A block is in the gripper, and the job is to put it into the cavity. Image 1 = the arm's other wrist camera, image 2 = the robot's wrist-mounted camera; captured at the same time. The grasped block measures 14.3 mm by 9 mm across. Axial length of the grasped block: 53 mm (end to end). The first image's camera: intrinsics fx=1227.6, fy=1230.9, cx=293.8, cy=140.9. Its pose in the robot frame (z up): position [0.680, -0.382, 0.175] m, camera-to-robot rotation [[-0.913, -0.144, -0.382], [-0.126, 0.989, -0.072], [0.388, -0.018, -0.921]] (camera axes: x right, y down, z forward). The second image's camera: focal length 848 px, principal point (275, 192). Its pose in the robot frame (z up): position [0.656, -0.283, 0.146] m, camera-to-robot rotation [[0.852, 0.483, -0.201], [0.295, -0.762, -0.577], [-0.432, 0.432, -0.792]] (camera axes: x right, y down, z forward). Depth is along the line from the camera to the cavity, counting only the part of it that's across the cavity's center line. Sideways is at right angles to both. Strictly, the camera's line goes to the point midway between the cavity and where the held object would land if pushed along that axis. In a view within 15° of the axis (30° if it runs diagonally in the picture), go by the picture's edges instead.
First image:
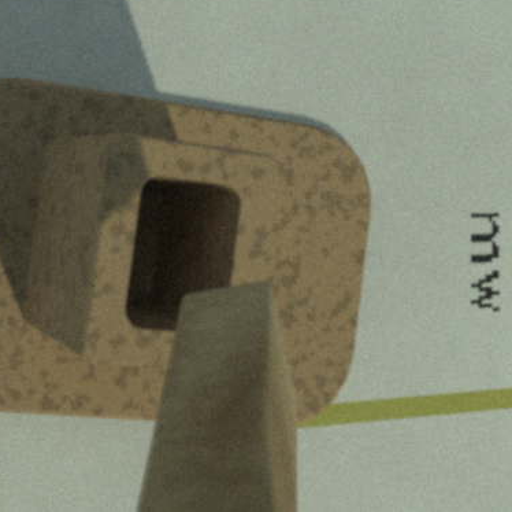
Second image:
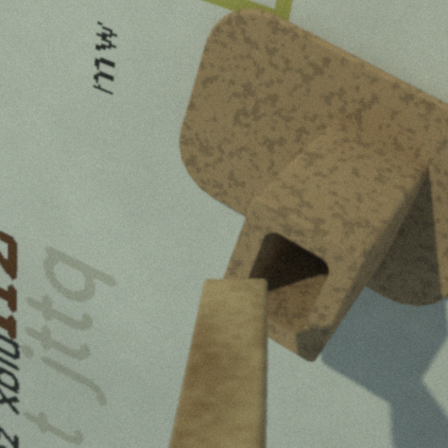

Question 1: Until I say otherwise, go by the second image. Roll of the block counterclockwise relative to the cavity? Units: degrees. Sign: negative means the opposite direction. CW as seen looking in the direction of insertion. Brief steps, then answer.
Across its tip, its midline runs from (204, 324) to (267, 324)
Matched to the cavity, that would run from (206, 313) to (265, 334)
So it's rolled about 22° counterclockwise
Final answer: +22

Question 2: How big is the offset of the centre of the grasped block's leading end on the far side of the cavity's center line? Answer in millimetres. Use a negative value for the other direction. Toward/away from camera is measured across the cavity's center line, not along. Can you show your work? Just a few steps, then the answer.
The second image: tip at (236, 324), cavity at (284, 283)
The first image: tip at (240, 351), cavity at (184, 255)
Let g be the gap along the axis, d the offset away from the second image's camera, and s the offset to the right in the second image
s ≈ -1.7 mm
In the second image it looks 8.8 mm out along the axis: 0.67 g + 0.75 d + 0.01 s = 8.8
In the first image it looks 8.0 mm across the axis (down is positive): -0.99 d - 0.12 s = 8.0
Solving: g = 22.0 mm, d = -7.9 mm
Final answer: -7.9

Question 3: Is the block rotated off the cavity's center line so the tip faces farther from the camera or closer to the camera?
farther

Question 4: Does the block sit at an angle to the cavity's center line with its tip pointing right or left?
left
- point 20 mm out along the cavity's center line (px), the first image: (244, 269)
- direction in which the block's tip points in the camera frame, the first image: [0.00, -0.28, 0.96]
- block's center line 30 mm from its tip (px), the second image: (224, 441)
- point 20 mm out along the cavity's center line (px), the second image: (227, 352)
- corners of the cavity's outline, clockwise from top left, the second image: (268, 227), (333, 264), (299, 337), (239, 301)
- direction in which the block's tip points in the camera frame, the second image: [0.00, -0.28, 0.96]
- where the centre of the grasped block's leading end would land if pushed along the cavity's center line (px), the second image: (299, 249)
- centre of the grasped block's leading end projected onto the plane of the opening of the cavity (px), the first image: (174, 325)
